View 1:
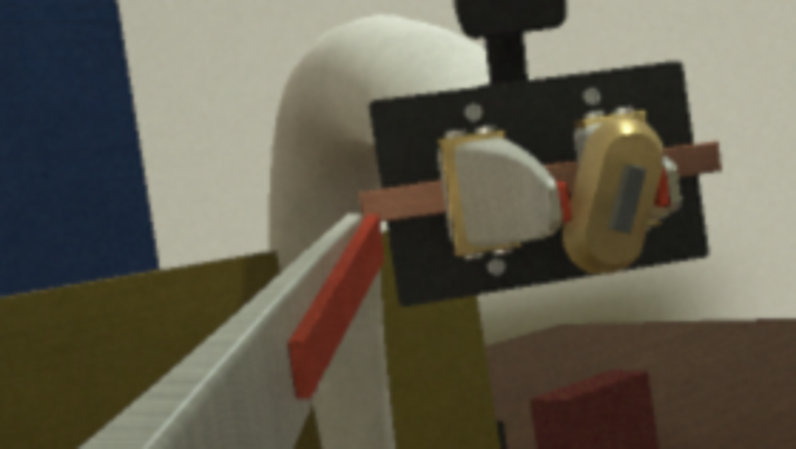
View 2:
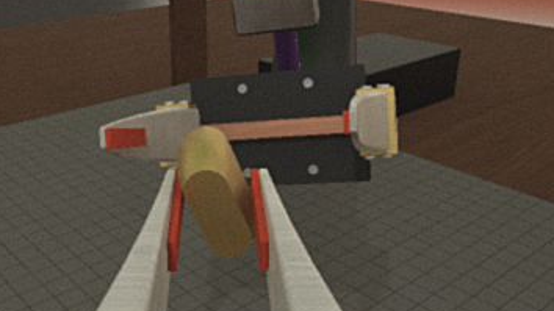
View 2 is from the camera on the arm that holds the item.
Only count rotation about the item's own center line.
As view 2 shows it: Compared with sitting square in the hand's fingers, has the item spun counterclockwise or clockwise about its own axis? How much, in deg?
counterclockwise, 23°
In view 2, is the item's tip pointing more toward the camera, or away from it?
away
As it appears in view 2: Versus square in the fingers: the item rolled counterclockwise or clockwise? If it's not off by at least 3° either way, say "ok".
counterclockwise
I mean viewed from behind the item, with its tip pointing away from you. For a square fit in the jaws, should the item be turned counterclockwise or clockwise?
clockwise
